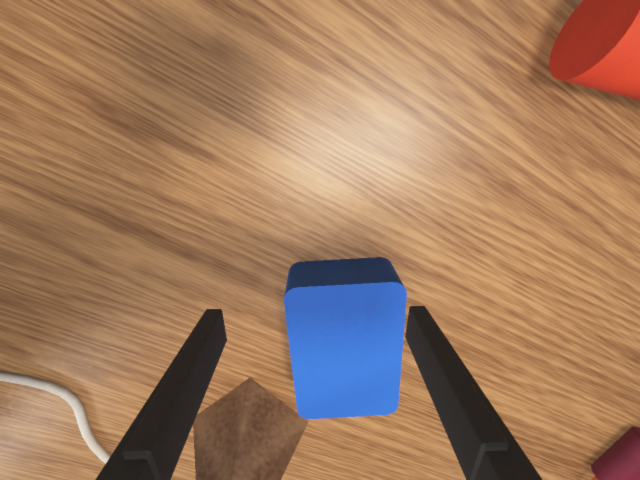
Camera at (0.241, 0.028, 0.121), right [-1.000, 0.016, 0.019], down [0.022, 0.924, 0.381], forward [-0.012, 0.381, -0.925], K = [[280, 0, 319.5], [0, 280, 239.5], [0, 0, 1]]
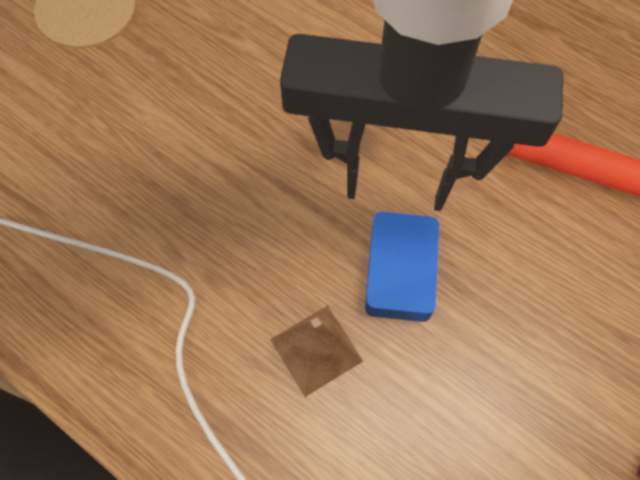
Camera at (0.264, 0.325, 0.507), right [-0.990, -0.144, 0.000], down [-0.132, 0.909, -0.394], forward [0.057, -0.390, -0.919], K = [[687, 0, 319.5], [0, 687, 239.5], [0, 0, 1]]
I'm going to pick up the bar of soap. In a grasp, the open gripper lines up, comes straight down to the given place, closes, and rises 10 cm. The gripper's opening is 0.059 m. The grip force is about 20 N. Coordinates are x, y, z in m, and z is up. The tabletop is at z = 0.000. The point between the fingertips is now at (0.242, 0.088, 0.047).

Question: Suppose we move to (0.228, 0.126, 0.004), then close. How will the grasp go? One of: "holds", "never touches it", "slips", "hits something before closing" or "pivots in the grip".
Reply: holds

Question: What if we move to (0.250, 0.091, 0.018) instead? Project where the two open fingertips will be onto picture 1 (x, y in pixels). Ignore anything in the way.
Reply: (228, 284) and (367, 282)

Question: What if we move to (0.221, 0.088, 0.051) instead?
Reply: (288, 330) and (475, 327)

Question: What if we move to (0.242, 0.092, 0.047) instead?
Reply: (226, 334) and (405, 331)
